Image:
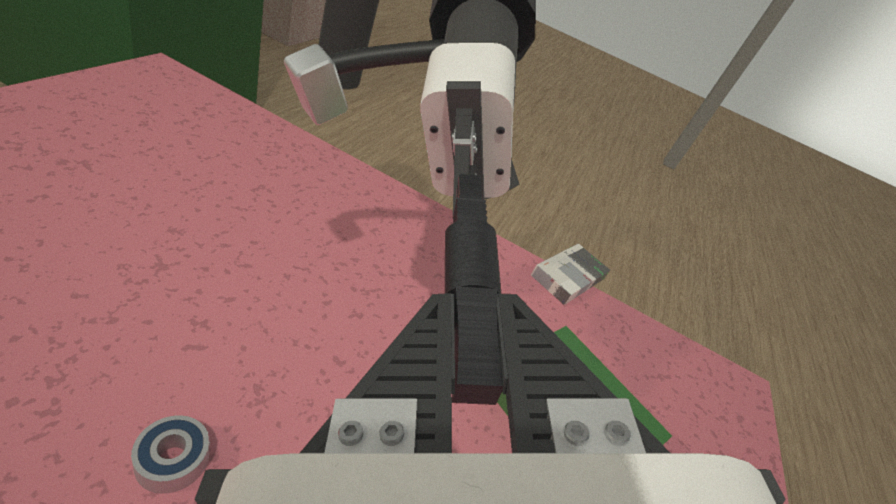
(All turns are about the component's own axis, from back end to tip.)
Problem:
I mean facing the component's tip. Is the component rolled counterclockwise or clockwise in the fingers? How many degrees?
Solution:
counterclockwise, 7 deg
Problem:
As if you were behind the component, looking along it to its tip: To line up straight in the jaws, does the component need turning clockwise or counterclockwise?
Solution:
counterclockwise
